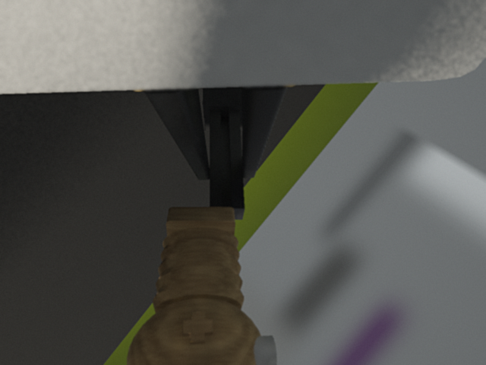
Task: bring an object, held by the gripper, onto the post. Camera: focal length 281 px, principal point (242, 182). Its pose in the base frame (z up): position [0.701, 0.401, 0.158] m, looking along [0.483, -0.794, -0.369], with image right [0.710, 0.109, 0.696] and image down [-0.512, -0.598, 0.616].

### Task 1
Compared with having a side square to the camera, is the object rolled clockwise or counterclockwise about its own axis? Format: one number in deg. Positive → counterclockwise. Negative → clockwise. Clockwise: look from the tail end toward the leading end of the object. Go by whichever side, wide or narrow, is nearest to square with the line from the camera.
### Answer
+1
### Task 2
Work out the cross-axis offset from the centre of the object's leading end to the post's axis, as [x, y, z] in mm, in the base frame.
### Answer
[8.5, 0.9, 7.5]
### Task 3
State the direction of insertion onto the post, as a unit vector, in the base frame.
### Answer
[0.63, 0.19, -0.75]
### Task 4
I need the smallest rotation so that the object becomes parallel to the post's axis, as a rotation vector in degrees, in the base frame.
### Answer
[21, 0, 18]
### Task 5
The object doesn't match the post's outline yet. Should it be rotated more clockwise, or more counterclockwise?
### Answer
It should be rotated more counterclockwise.
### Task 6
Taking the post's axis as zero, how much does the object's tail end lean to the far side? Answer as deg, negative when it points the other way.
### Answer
-28
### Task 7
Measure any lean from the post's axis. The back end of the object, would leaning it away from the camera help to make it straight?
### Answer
Yes
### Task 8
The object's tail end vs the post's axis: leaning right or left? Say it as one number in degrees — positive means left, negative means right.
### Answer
-1
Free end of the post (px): (226, 214)
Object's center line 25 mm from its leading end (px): (200, 278)
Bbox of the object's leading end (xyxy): [168, 206, 234, 250]
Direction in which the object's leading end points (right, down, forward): [-0.09, -0.60, 0.80]
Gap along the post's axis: 6.4 mm
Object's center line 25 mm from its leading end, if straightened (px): (200, 289)
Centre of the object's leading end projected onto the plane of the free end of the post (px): (201, 215)
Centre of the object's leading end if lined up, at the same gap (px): (227, 228)
